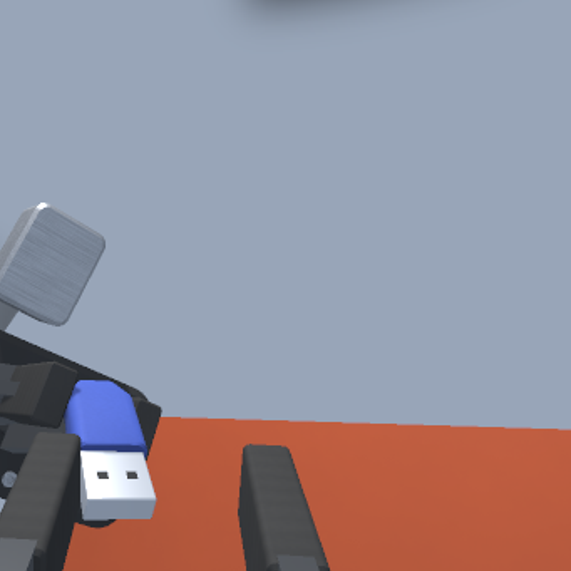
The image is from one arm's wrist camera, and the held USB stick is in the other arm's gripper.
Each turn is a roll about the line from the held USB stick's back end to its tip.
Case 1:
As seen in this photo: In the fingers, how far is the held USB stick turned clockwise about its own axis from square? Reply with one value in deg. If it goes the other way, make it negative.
-21
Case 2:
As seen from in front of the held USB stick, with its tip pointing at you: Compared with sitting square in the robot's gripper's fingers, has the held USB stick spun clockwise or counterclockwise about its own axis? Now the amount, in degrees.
21° counterclockwise
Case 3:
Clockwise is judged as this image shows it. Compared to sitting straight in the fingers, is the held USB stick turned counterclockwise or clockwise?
counterclockwise
